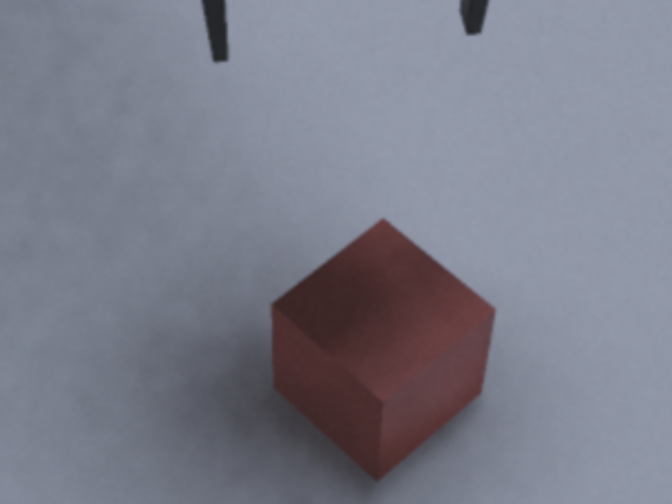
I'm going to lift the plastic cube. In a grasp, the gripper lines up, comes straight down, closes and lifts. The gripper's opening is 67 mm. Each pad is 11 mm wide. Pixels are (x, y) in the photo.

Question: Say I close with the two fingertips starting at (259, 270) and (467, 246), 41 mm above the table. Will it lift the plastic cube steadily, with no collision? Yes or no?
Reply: No
